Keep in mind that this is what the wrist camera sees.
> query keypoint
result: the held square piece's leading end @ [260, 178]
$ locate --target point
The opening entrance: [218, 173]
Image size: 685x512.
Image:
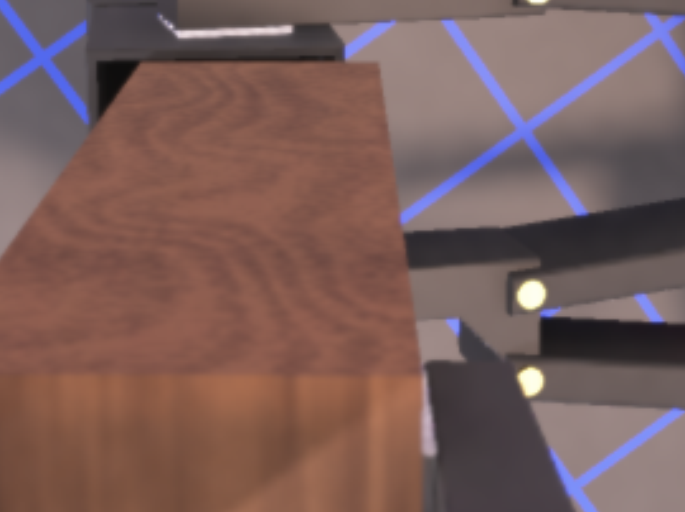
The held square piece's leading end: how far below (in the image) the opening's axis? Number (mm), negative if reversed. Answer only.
0.3
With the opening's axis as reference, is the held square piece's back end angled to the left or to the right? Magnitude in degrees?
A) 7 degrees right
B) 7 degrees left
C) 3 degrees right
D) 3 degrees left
B
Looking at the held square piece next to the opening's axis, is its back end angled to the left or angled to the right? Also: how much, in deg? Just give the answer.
7 degrees left
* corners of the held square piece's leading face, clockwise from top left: [141, 62], [379, 62], [378, 291], [145, 291]
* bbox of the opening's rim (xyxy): [96, 55, 335, 291]
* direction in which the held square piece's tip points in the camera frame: [0.02, -0.17, 0.99]
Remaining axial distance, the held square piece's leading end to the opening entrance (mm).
Hard to tell from nearly end-on: roughly 0 to 11 mm. A side view would help.
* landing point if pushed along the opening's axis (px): [259, 174]
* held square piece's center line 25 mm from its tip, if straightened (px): [274, 223]
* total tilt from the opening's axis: 7 degrees
